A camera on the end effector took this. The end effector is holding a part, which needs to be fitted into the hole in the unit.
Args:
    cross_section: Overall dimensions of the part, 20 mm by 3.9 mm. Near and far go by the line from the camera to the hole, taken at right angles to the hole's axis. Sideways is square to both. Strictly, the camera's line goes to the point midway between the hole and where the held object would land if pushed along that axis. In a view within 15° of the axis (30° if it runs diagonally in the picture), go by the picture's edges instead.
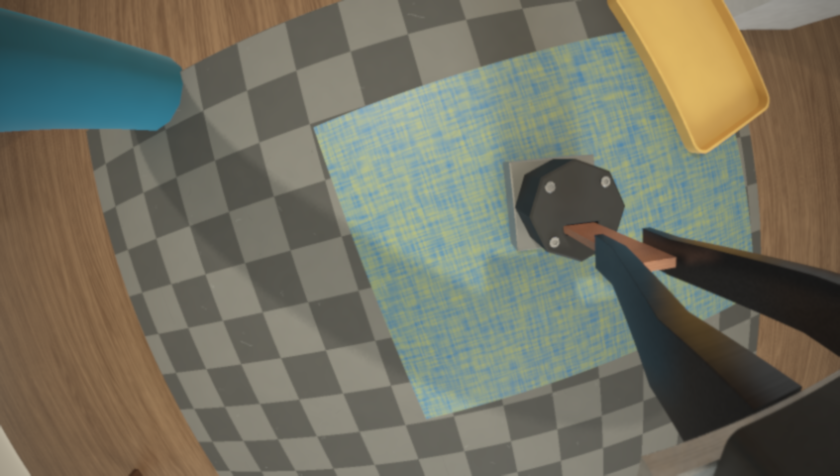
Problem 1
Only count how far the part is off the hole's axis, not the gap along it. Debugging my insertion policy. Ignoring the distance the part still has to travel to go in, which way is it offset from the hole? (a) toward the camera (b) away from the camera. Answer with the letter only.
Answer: a

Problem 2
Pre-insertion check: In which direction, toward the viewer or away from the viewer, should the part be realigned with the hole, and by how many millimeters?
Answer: Away from the viewer, 7 mm

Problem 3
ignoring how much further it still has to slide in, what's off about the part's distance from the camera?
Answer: it's too close
